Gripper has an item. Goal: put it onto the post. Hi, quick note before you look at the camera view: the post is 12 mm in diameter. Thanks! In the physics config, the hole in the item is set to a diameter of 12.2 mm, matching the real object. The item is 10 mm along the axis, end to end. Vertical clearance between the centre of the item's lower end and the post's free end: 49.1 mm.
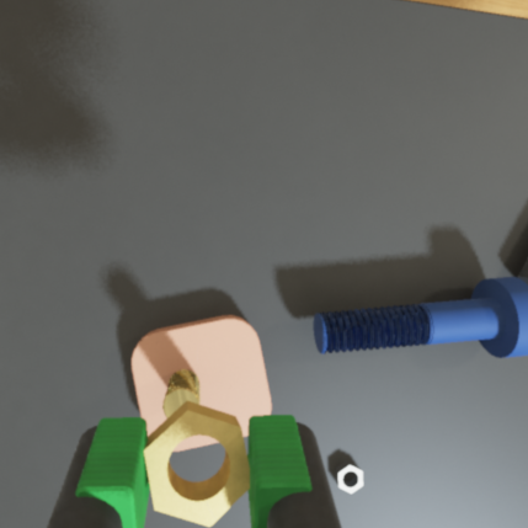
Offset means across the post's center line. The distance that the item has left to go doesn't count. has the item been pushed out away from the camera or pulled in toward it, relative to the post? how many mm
pulled in toward the camera, 4.9 mm

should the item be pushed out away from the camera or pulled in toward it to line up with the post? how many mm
pushed out away from the camera, 4.9 mm

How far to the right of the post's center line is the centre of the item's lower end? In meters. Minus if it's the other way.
+0.0048

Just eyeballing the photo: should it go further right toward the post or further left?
It should go further left.

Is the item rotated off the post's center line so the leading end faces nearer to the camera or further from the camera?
further

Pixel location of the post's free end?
(181, 406)

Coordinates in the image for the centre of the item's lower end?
(196, 452)

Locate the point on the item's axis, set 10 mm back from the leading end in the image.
(198, 467)

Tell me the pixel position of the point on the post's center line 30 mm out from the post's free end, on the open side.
(176, 441)

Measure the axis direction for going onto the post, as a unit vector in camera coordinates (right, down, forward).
[-0.06, 0.02, 1.00]

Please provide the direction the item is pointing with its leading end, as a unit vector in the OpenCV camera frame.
[-0.10, 0.10, 0.99]

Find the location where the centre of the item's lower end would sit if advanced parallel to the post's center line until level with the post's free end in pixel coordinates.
(197, 392)

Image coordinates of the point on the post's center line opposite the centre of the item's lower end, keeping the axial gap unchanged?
(172, 474)
